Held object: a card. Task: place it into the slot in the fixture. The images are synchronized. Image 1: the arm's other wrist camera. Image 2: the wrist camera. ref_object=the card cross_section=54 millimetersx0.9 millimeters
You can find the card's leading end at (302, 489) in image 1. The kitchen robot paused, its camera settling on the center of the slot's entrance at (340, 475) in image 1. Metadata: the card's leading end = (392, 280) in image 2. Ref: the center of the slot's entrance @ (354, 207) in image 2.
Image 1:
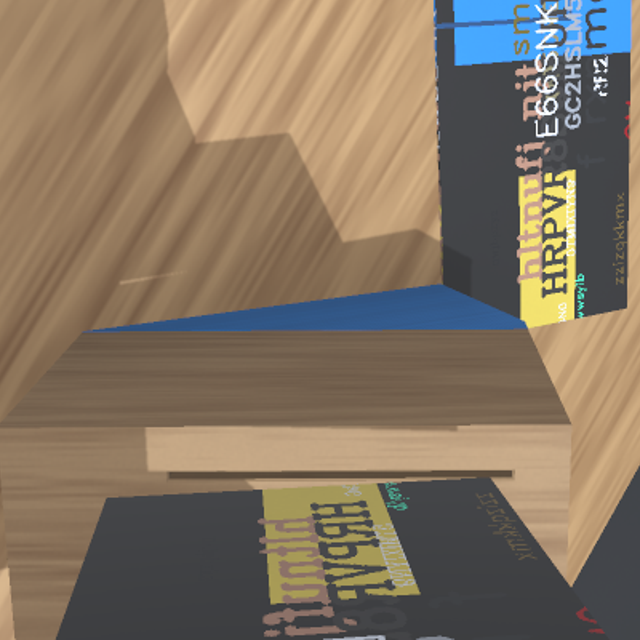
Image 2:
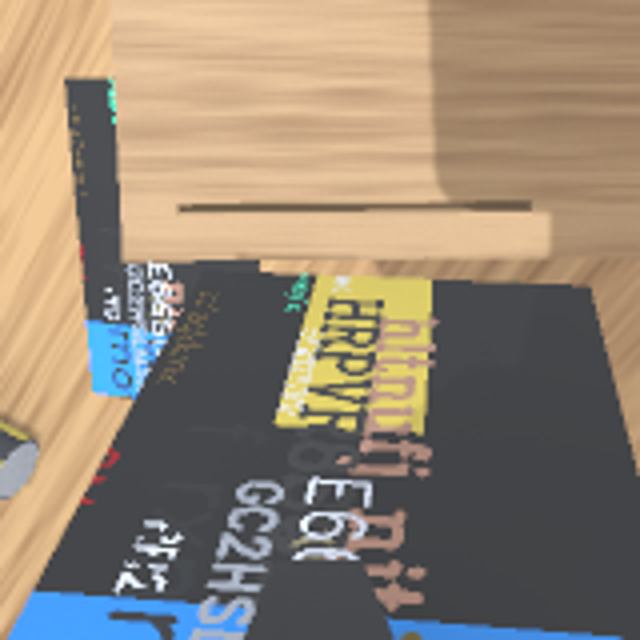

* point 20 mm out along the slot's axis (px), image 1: (335, 535)
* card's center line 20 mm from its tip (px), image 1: (311, 542)
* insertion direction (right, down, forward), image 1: [0.00, -0.22, 0.97]
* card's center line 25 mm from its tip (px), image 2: (379, 371)
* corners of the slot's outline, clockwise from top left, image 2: (186, 205), (523, 202), (522, 210), (186, 213)
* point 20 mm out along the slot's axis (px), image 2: (359, 246)
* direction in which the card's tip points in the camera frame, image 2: [0.12, -0.33, 0.94]
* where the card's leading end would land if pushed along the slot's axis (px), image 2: (384, 243)
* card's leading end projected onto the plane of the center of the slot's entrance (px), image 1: (309, 441)
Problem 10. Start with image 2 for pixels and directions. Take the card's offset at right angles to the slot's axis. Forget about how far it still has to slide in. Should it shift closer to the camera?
Yes
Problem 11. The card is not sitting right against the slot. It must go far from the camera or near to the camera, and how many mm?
Near to the camera, by 6.4 mm.
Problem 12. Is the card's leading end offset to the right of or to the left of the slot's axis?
right
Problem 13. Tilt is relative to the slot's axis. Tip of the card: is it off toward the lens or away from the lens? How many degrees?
Toward the lens, 5.1°
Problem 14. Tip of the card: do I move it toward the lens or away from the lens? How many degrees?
Away from the lens, 5.1°
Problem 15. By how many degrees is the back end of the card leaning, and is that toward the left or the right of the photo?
8.4°, toward the left.
